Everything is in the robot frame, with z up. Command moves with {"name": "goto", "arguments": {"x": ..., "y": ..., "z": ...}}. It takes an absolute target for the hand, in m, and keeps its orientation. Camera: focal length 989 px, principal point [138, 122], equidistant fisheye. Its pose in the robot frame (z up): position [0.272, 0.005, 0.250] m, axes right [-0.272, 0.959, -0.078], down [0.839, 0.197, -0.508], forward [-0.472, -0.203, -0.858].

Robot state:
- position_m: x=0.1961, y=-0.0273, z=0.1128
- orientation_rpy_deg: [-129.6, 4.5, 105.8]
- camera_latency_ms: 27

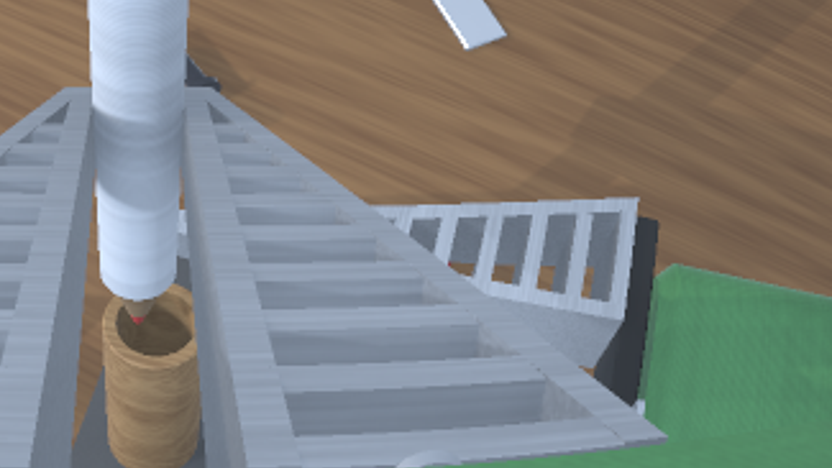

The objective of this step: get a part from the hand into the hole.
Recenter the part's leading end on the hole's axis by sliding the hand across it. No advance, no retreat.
{"name": "goto", "arguments": {"x": 0.1948, "y": -0.0240, "z": 0.1124}}
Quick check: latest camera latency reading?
27 ms
